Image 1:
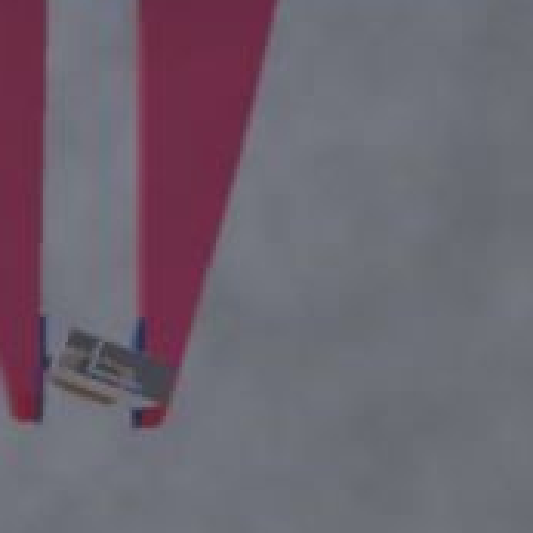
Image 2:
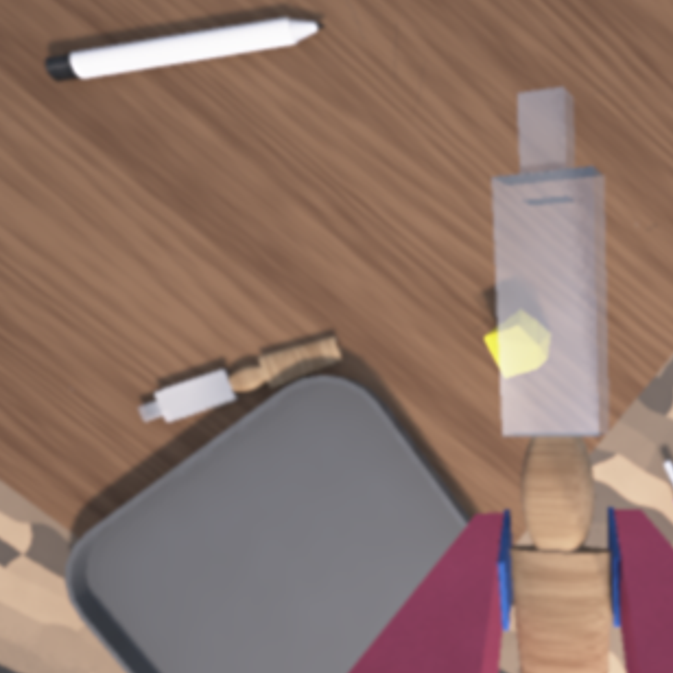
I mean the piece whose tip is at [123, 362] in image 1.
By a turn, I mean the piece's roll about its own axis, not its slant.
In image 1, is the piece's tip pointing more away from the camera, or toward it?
Toward

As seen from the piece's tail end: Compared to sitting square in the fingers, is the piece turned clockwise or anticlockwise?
Anticlockwise

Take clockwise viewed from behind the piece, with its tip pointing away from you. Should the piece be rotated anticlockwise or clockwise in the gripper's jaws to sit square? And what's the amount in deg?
Clockwise, 18.6°
